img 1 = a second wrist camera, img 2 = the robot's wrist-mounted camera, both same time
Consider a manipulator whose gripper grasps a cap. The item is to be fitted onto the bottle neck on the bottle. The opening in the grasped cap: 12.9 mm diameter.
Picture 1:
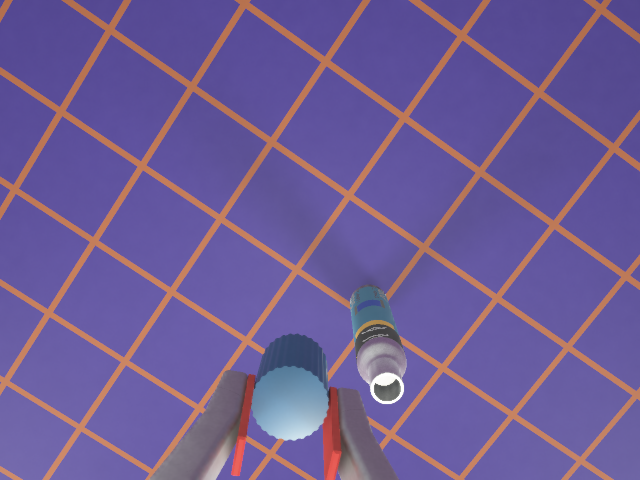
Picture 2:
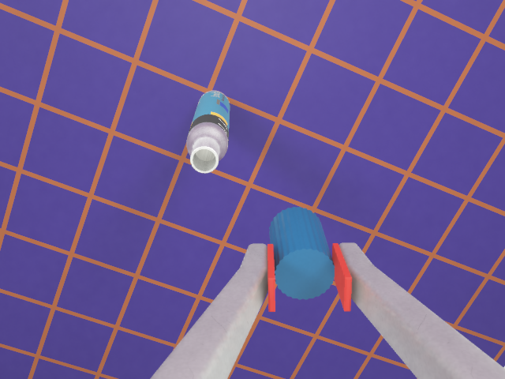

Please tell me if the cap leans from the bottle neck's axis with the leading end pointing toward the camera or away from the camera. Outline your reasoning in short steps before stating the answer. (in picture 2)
If it were straight, the cap would be seen about 27° from end-on
It's seen about 31° from end-on
Its back end leans 31 - 27 = 4° away from the camera, so its leading end points toward the camera
Answer: Toward

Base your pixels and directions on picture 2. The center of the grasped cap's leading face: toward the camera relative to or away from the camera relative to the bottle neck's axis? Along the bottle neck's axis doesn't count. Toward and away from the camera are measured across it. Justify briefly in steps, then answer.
Picture 2: leading end at x=295, y=230, bottle neck at x=204, y=160
Picture 1: leading end at x=294, y=365, bottle neck at x=387, y=388
Let g be the gap along the axis, d the offset away from picture 2's camera, and s the offset to the right in picture 2
s ≈ 32.0 mm
In picture 2 it looks 18.0 mm out along the axis: 0.32 g + 0.92 d - 0.24 s = 18.0
In picture 1 it looks -10.9 mm out along the axis: 0.42 g - 0.84 d - 0.33 s = -10.9
Solving: g = 32.4 mm, d = 16.6 mm
Answer: Away
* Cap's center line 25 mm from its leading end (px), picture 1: x=290, y=400
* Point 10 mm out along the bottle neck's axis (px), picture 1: x=390, y=402
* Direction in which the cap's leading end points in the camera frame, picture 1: [0.00, -0.14, 0.99]
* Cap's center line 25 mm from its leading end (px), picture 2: x=304, y=271
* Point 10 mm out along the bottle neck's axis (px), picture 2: x=202, y=168
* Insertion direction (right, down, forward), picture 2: [-0.03, -0.37, 0.93]
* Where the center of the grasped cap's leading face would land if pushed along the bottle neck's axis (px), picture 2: x=286, y=194
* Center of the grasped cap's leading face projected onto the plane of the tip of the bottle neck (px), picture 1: x=299, y=327

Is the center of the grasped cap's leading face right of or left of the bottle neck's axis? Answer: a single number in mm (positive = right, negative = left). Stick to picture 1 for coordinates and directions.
-27.5

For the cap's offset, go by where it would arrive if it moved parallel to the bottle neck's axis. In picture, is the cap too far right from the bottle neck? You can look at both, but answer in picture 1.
No
